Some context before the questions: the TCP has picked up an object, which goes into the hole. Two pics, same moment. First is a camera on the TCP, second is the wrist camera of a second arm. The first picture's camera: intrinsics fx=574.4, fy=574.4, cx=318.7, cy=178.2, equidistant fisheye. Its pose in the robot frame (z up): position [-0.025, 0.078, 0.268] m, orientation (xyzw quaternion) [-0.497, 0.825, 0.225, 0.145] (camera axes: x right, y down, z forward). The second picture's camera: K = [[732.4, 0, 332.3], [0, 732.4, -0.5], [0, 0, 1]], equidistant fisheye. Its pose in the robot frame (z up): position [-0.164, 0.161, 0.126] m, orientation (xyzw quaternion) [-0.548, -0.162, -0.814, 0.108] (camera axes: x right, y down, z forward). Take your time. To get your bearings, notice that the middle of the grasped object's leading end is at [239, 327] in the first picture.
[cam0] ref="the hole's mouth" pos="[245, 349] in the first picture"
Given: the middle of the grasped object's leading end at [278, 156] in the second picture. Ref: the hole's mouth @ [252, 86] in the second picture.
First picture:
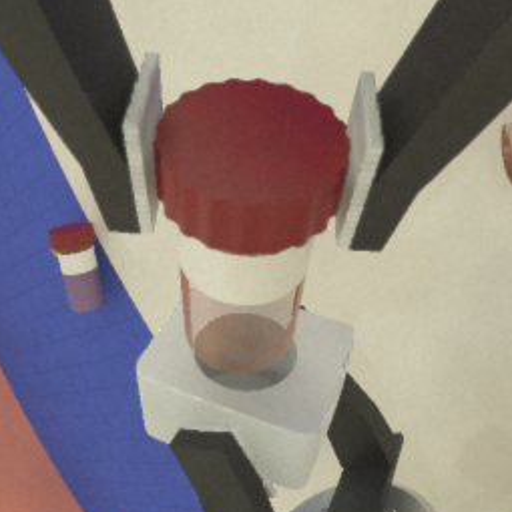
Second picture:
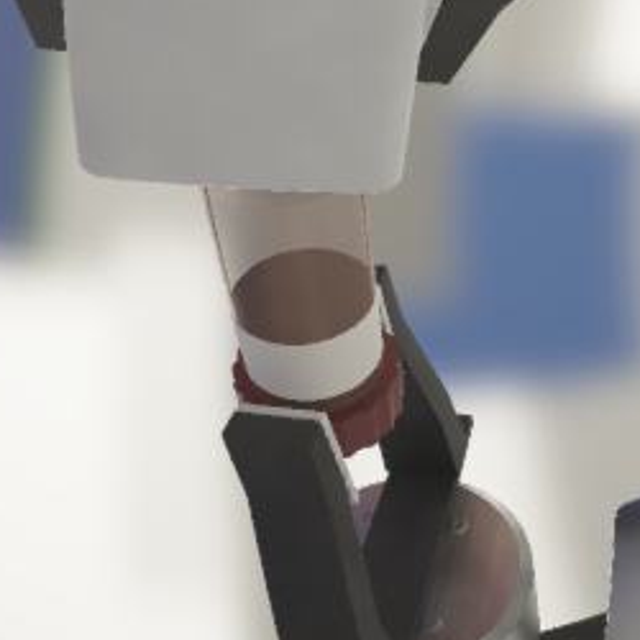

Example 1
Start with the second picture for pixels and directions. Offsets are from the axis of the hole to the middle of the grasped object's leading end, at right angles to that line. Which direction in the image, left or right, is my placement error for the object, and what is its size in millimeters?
Right, 5 mm

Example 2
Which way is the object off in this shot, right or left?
It's off to the right.

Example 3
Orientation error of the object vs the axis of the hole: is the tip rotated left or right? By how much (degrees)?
10 deg left

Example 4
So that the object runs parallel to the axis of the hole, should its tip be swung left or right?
right

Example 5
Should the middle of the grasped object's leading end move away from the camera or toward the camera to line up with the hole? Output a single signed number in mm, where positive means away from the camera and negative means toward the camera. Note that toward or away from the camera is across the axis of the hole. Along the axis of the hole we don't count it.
0

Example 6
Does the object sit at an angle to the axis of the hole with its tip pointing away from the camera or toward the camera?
away

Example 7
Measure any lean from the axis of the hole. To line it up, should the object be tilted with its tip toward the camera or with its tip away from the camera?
Tilt it 4° with its tip toward the camera.
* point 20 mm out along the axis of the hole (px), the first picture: [249, 299]
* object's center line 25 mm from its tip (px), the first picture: [242, 268]
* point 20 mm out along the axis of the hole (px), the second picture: [250, 186]
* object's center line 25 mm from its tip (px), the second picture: [298, 269]
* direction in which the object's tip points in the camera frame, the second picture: [-0.11, -0.94, -0.32]
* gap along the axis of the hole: 14 mm
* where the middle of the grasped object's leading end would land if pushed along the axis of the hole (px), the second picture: [282, 86]
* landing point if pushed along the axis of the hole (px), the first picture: [237, 360]
